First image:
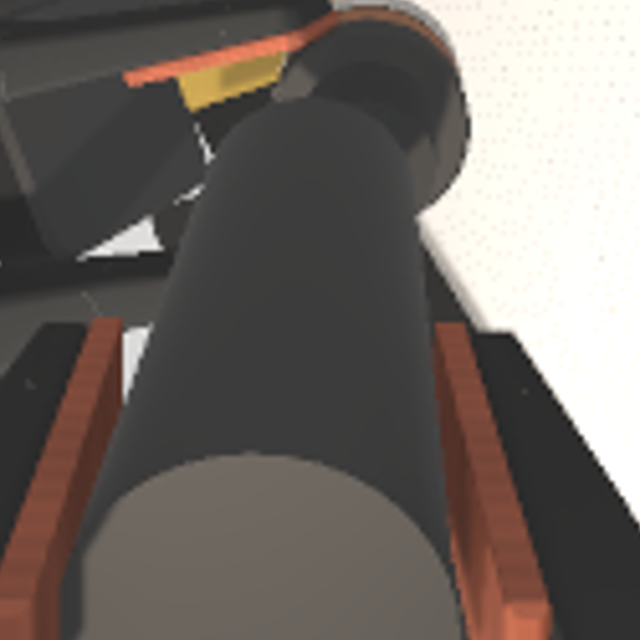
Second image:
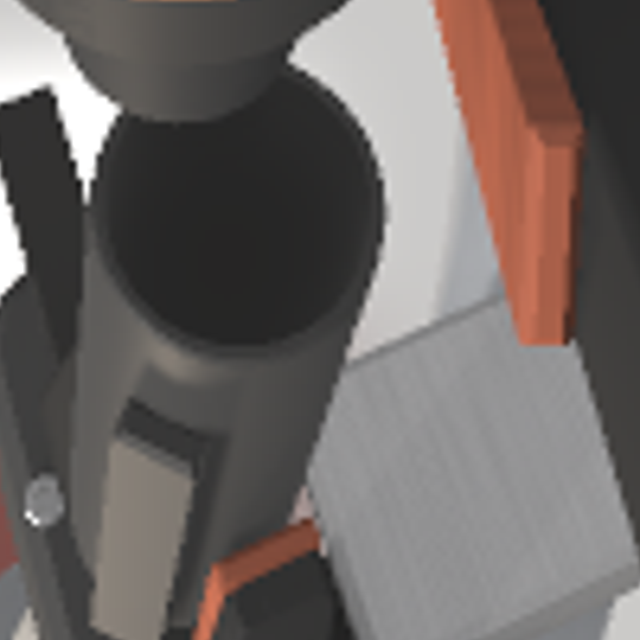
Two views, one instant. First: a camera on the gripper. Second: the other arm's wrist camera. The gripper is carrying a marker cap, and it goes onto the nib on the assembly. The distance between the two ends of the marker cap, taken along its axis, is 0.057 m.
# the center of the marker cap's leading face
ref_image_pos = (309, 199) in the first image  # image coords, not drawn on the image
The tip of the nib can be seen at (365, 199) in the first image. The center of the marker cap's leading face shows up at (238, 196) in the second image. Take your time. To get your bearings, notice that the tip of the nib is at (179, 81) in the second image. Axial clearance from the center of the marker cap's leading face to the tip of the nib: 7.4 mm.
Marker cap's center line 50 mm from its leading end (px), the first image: (268, 544)
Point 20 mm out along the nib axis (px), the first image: (361, 277)
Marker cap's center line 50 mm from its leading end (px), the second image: (186, 458)
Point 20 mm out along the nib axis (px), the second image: (176, 216)
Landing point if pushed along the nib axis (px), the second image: (242, 144)
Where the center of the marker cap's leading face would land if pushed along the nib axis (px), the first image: (313, 175)
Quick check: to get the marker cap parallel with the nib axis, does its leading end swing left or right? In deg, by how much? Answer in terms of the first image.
Right, 1°
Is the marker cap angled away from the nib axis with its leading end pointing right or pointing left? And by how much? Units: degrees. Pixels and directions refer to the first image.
Left, 1°
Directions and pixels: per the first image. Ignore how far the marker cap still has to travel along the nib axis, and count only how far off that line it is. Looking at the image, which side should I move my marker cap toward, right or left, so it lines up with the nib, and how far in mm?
Right, 5 mm
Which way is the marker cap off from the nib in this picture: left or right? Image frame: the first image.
left
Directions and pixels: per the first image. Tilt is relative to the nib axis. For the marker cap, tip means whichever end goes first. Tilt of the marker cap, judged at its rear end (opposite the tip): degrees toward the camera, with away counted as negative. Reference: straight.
-3°
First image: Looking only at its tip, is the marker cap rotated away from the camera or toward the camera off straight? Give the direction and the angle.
Toward the camera, 3°
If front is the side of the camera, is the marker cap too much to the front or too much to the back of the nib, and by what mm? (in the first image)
Too much to the front, 2 mm.
